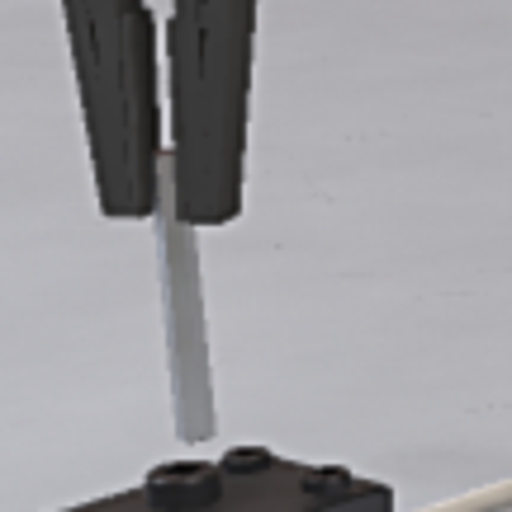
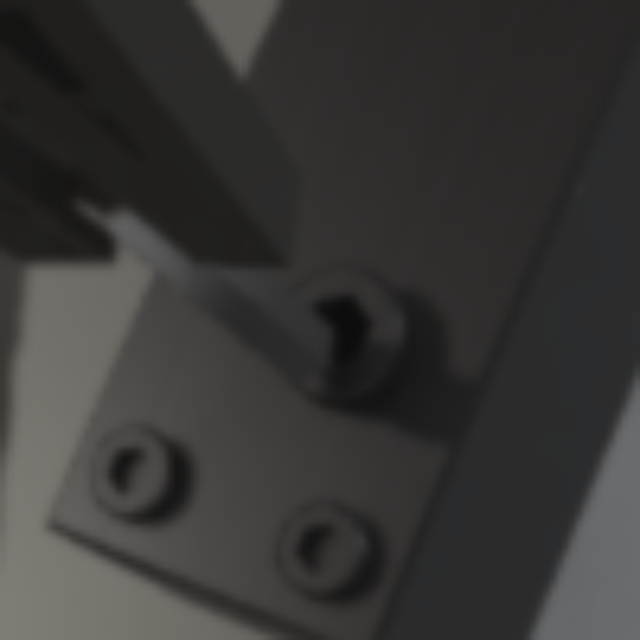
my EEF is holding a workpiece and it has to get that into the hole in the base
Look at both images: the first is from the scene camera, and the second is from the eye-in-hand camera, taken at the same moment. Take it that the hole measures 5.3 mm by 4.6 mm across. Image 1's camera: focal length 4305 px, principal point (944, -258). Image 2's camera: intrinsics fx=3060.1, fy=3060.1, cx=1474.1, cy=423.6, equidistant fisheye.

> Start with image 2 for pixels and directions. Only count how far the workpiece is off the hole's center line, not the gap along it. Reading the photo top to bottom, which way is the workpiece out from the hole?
Toward the bottom
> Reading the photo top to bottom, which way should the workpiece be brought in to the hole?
Toward the top
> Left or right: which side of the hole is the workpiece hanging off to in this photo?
left
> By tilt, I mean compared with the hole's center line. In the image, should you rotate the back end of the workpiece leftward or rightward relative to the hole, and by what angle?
Leftward, 3.3°
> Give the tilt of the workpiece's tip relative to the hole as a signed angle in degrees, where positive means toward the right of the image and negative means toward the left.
-3.3°
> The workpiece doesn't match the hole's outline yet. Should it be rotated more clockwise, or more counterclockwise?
It should be rotated more clockwise.
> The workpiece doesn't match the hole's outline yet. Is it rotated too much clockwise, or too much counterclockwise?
It's rotated too much counterclockwise.
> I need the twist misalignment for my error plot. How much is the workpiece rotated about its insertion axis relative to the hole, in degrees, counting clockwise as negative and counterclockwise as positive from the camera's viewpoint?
18.3°
